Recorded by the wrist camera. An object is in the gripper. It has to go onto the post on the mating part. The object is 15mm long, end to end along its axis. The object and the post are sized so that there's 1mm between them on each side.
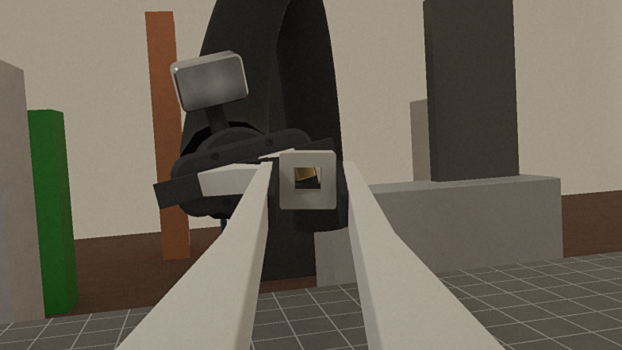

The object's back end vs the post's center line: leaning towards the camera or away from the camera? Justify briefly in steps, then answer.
Leading end at (307, 176)
10 mm back along its center line: (307, 179)
If it were straight, that would be at (315, 176)
The difference has a component of 7.6 px towards the camera
At about 2.82 px/mm, that's 7.6 / 2.82 = 2.7 mm
Its back end leans asin(2.7 / 10) = 16° that way, so its leading end points away from the camera
Answer: Towards

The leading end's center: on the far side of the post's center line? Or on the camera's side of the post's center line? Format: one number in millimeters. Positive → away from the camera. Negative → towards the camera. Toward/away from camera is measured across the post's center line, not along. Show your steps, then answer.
Leading end at (307, 176), post at (305, 169)
Gap along the axis ≈ 5.5 mm
Pushed straight on, it lands at (303, 176)
Its miss has a component of 1.2 px towards the camera
Scale that way ≈ 2.61 px/mm
Offset = 1.2 / 2.61 = 0.5 mm
Answer: -0.5

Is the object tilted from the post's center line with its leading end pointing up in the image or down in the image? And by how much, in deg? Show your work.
Leading end at (307, 176)
10 mm back along its center line: (307, 179)
If it were straight, that would be at (315, 176)
The difference has a component of 2.8 px down in the image
At about 2.94 px/mm, that's 2.8 / 2.94 = 1.0 mm
Its back end leans asin(1.0 / 10) = 6° that way, so its leading end points up in the image
Answer: Up, 6°

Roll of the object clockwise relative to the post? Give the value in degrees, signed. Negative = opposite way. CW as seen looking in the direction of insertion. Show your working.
Across its leading end, its midline runs from (281, 176) to (333, 176)
Matched to the post, that would run from (282, 182) to (333, 170)
So it's rolled about 14° clockwise
Answer: +14

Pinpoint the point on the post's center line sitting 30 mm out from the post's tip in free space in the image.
(331, 169)

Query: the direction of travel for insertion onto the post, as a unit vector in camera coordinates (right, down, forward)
[-0.26, 0.00, 0.97]

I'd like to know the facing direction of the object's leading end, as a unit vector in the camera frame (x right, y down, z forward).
[0.02, -0.08, 1.00]
